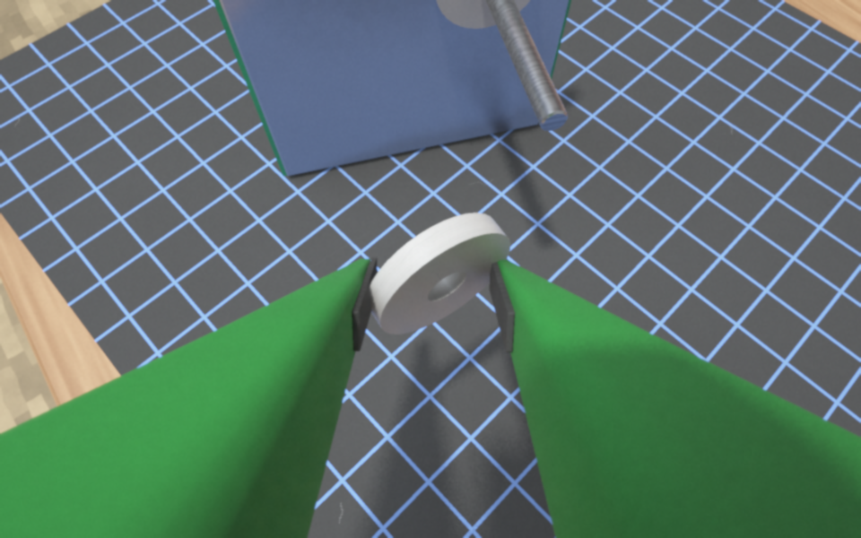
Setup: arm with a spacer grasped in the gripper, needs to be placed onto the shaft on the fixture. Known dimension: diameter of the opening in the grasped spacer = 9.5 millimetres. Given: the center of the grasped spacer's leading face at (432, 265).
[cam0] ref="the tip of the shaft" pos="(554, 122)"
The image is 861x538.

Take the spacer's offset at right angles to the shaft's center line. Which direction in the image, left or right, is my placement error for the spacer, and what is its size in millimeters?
Left, 36 mm
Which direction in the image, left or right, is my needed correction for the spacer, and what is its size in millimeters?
Right, 36 mm
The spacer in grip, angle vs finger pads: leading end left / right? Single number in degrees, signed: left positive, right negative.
33
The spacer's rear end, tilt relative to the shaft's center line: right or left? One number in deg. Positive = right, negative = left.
17
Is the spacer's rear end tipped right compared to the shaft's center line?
yes
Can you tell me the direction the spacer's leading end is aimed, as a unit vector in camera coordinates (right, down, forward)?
[-0.53, -0.75, 0.39]
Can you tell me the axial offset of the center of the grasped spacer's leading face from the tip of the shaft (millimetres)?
29
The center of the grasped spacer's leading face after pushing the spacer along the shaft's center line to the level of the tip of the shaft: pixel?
(400, 155)
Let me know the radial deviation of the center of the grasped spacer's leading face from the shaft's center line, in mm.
38
